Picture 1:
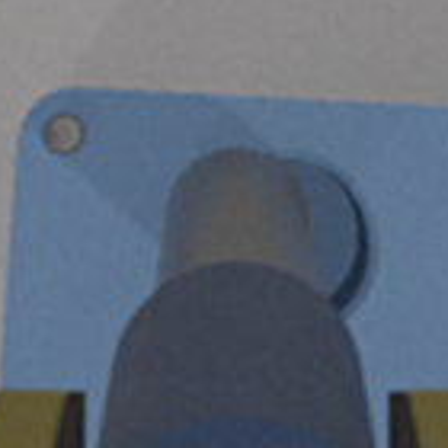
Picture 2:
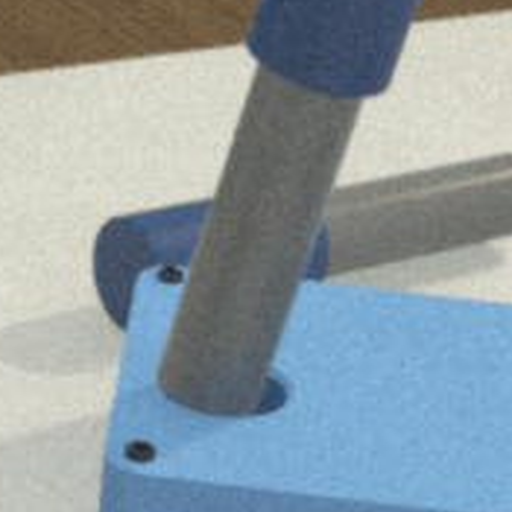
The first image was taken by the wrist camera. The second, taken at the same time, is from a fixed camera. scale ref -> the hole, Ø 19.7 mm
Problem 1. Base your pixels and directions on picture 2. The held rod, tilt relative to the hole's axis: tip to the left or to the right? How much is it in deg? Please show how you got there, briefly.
Tip at (206, 388)
50 mm back along its center line: (304, 101)
If it were straight, that would be at (234, 87)
The difference has a component of 70.4 px to the right
At about 6.77 px/mm, that's 70.4 / 6.77 = 10.4 mm
Its tail end leans asin(10.4 / 50) = 12° that way, so its tip points to the left
Final answer: left, 12°
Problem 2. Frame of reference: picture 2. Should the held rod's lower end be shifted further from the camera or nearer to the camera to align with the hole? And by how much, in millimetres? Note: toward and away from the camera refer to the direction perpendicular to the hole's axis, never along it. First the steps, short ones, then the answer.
Tip at (206, 388), hole at (224, 384)
Gap along the axis ≈ 1.9 mm
Pushed straight in, it lands at (205, 399)
Its miss has a component of 16.9 px nearer to the camera
Scale that way ≈ 2.92 px/mm
Offset = 16.9 / 2.92 = 5.8 mm
Final answer: further, 5.8 mm
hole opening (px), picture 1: (285, 245)
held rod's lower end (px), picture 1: (236, 220)
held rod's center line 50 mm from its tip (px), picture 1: (236, 364)
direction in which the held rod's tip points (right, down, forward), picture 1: [0.00, 0.00, 1.00]
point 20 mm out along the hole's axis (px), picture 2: (235, 268)
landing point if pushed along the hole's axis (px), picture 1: (236, 219)
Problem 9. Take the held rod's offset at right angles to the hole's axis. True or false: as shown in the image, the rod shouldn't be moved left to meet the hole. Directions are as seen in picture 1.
True
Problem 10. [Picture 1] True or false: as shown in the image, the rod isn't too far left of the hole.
False
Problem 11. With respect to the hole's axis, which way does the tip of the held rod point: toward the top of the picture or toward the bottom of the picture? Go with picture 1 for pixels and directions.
up
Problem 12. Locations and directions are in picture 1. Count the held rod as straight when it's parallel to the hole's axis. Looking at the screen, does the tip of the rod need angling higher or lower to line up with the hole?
Lower
